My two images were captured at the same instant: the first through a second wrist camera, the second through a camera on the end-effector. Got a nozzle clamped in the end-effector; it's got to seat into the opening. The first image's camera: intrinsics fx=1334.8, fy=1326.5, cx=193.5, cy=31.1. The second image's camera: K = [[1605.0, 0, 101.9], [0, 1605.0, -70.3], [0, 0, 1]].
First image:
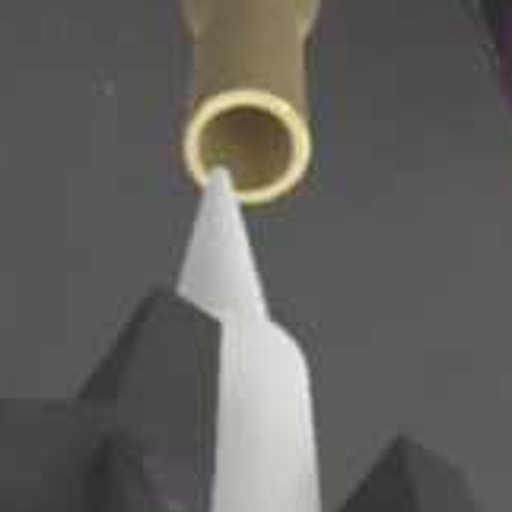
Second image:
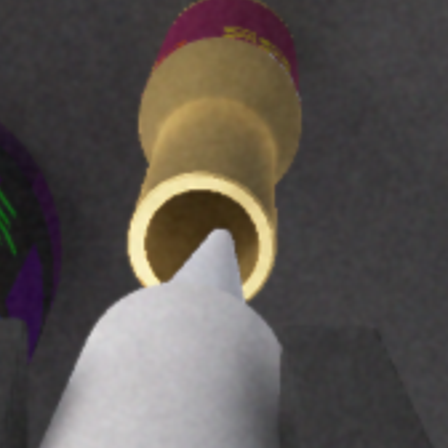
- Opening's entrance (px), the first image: (245, 148)
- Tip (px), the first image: (218, 176)
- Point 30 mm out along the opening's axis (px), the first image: (241, 273)
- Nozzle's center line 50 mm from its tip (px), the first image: (219, 450)
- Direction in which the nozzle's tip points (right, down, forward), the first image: [0.02, -0.38, 0.93]
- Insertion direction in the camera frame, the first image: [0.05, -0.35, 0.93]
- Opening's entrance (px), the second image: (201, 245)
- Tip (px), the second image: (220, 240)
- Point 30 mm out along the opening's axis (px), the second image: (187, 343)
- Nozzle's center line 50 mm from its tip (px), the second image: (171, 434)
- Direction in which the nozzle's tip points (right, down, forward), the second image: [0.14, -0.09, 0.99]
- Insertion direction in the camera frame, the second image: [0.10, -0.09, 0.99]
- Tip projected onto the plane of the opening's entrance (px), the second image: (222, 223)
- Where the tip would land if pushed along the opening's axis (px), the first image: (220, 154)
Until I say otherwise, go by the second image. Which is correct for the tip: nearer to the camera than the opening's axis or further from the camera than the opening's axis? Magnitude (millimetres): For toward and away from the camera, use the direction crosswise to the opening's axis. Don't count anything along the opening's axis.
Nearer, 2.6 mm
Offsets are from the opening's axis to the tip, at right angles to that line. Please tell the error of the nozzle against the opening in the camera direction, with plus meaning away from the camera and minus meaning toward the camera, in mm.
-2.6 mm
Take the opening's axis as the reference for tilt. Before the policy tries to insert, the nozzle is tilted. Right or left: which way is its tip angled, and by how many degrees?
Right, 2 degrees
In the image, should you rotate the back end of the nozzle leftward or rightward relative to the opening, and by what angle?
Rightward, 2°
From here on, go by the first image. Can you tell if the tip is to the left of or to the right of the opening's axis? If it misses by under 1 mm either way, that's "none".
Left
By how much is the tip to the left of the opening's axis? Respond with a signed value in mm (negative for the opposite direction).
+3.1
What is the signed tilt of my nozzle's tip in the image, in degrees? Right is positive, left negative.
-2°
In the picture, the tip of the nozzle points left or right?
left
